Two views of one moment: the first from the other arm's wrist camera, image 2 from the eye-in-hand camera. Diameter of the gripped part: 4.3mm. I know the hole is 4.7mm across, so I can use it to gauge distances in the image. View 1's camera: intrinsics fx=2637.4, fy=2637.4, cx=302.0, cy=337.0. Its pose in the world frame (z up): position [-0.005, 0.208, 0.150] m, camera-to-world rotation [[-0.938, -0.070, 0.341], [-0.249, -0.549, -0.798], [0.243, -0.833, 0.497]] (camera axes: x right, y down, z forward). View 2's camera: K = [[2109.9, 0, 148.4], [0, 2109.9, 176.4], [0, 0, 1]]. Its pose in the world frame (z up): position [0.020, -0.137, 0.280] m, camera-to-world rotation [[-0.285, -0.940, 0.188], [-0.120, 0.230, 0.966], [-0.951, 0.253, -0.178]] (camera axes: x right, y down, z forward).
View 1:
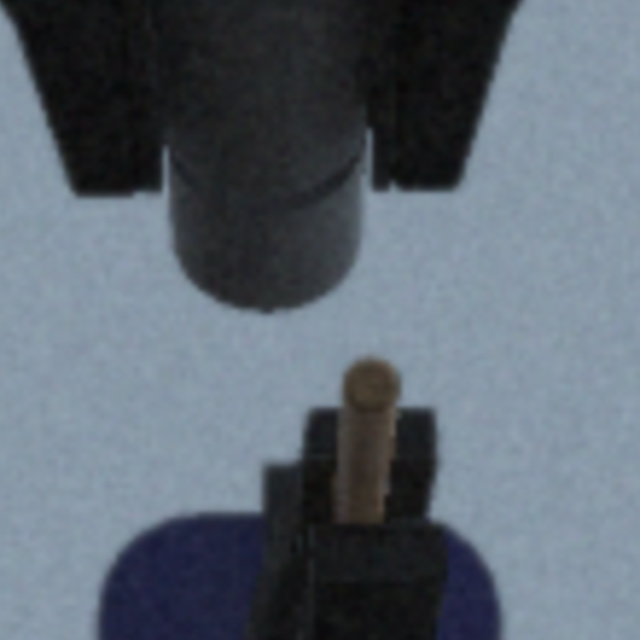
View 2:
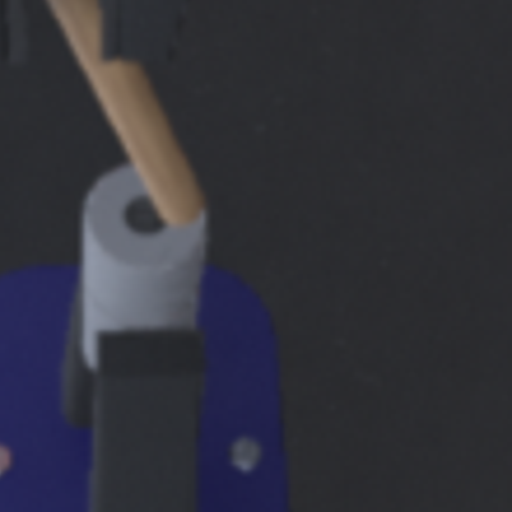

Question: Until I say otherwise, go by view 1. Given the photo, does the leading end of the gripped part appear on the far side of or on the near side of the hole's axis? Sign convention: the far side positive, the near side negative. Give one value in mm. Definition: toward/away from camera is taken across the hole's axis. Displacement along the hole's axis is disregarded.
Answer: -2.4
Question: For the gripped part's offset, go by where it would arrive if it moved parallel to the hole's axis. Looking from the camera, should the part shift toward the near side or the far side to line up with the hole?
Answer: Far side
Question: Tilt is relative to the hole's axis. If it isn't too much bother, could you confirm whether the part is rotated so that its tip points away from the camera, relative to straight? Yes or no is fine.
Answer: No
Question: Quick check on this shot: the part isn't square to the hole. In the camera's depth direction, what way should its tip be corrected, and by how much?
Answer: Away from the camera, 15°
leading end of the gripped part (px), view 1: (371, 383)
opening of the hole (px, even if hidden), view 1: (267, 234)
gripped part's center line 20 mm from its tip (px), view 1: (365, 446)
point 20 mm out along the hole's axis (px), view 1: (269, 381)
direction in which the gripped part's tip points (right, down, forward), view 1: [0.00, -0.26, -0.96]
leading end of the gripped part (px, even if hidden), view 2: (183, 208)
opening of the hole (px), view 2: (146, 215)
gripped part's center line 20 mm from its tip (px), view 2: (134, 109)
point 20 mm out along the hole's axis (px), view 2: (153, 119)
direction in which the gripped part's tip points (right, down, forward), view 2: [0.23, 0.44, 0.87]
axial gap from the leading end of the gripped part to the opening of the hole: 15.8 mm
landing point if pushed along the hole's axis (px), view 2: (175, 279)
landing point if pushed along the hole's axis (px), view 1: (377, 265)
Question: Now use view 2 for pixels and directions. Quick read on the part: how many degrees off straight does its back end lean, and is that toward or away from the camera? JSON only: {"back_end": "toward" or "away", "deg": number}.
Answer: {"back_end": "toward", "deg": 2}
